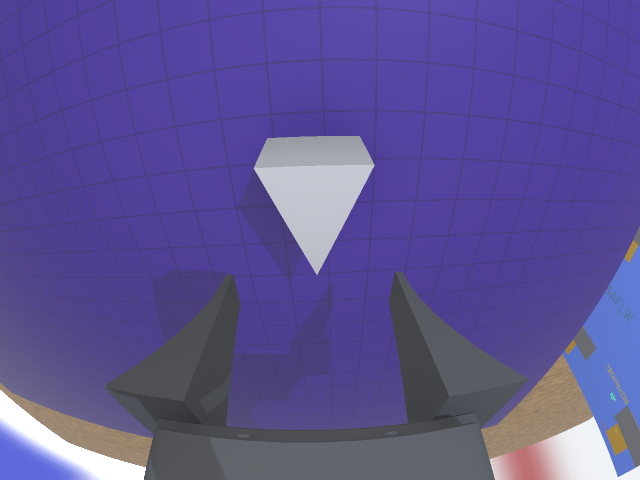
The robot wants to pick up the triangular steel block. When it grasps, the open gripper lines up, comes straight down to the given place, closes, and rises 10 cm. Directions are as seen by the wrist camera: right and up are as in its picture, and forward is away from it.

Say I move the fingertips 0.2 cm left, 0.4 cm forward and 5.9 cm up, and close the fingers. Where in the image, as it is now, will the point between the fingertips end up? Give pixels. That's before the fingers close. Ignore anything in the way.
(309, 143)

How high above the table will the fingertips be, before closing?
1.4 cm

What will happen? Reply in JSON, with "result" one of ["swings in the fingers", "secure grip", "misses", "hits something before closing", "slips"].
{"result": "secure grip"}

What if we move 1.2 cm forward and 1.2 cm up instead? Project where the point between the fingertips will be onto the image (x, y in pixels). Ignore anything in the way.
(314, 257)

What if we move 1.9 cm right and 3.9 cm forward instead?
(352, 277)

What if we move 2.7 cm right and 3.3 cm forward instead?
(370, 278)
